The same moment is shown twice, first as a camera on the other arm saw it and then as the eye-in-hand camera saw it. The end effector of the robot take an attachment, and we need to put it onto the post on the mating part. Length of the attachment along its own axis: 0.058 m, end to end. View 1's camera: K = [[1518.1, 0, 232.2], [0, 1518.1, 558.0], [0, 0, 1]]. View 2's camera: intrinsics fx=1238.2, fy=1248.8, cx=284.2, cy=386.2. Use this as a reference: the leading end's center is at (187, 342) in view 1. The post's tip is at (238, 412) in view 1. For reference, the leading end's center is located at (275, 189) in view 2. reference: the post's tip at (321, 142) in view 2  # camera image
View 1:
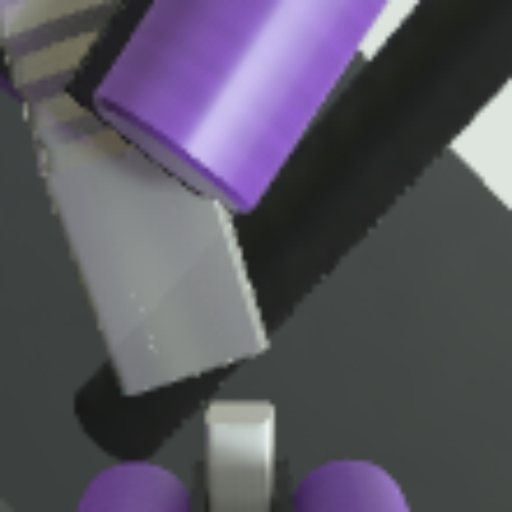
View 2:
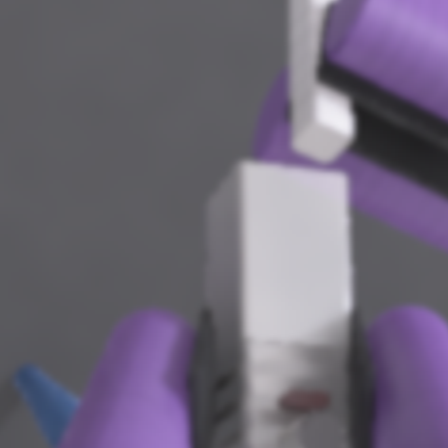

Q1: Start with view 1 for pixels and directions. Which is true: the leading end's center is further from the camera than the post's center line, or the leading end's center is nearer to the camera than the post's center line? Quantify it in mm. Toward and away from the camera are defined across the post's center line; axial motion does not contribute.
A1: 4.6 mm further

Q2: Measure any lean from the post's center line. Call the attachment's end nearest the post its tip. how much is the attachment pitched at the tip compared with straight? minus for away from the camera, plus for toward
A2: -8°

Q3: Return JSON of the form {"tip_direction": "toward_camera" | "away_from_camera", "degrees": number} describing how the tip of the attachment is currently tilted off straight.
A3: {"tip_direction": "away_from_camera", "degrees": 8}

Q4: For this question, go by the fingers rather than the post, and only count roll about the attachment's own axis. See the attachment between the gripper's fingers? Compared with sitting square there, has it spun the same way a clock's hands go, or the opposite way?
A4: It has spun the same way as a clock's hands, by 20°.

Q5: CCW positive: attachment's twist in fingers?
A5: -20°

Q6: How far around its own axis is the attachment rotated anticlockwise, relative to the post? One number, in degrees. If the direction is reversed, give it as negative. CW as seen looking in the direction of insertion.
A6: +14

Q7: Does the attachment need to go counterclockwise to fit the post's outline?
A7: No

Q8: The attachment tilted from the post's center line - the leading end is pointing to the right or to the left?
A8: Right

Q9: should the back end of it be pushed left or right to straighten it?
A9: right

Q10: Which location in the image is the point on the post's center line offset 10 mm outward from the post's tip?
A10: (235, 316)

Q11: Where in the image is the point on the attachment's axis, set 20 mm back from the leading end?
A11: (124, 159)

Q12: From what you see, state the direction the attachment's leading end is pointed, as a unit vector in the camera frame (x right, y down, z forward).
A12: [0.28, 0.78, 0.56]

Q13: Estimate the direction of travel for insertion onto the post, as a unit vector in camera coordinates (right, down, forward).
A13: [0.03, 0.89, 0.45]

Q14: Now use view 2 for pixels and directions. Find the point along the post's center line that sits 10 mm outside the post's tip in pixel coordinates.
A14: (323, 200)

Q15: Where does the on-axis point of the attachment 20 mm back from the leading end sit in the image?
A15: (278, 334)

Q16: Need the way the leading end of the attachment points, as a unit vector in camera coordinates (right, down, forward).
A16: [-0.02, -0.97, 0.25]

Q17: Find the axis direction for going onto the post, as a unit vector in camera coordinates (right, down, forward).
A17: [-0.01, -0.86, 0.52]

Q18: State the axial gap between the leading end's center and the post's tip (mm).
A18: 6.0

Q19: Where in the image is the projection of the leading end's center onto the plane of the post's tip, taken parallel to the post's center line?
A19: (274, 154)

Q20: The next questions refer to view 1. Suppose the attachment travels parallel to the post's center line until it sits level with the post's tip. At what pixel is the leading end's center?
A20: (189, 398)
